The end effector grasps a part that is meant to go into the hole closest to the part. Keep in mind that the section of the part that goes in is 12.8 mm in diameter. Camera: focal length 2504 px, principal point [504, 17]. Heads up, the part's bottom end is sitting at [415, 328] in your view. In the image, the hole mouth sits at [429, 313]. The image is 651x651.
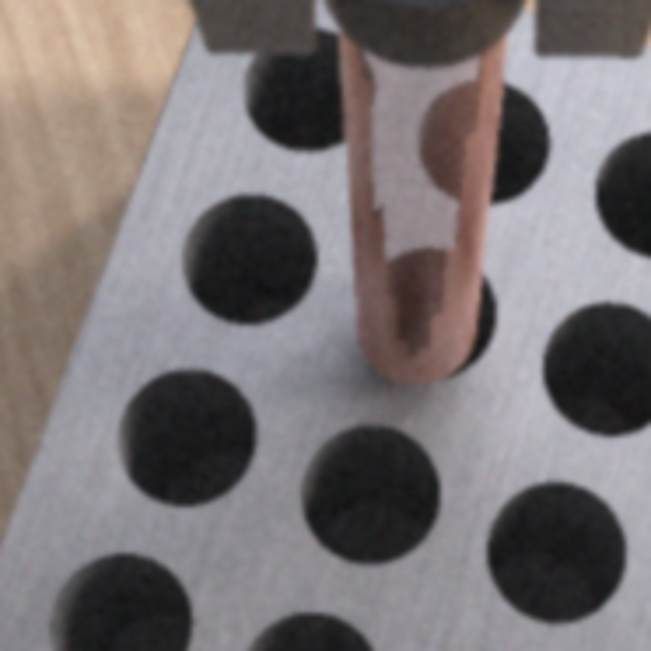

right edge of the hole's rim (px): [497, 314]
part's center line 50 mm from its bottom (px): [419, 181]
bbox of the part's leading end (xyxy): [362, 277, 468, 381]
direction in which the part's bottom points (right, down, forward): [-0.04, 0.38, 0.93]
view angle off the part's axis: 15°
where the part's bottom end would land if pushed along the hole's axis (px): [415, 334]
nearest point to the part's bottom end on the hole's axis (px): [429, 308]
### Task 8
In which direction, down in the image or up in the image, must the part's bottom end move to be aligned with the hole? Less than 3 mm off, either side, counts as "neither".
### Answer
neither
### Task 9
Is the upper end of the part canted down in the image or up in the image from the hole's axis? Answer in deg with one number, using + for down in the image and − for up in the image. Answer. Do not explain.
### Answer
-1
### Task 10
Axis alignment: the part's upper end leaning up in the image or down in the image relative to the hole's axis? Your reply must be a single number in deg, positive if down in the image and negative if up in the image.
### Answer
-1
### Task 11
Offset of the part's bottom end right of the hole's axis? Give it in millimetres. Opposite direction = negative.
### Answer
-1.4
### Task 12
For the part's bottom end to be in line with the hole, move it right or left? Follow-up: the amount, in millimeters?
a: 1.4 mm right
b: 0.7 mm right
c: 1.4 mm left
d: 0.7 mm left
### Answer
a
